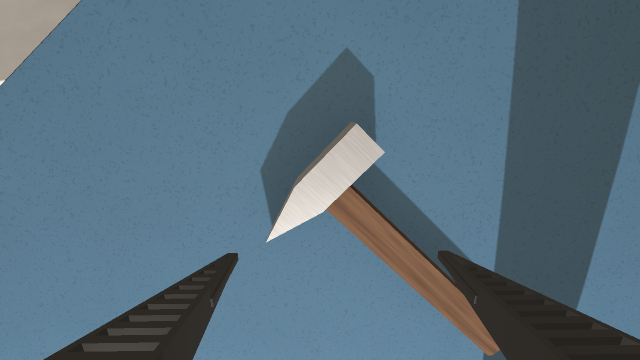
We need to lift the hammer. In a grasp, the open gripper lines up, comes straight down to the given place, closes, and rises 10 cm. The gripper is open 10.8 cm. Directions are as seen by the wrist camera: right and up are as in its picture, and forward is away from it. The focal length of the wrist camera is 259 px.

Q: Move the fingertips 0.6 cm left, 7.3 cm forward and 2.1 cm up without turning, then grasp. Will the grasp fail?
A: Yes

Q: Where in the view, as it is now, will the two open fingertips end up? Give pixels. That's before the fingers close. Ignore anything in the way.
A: [258, 205] and [389, 203]
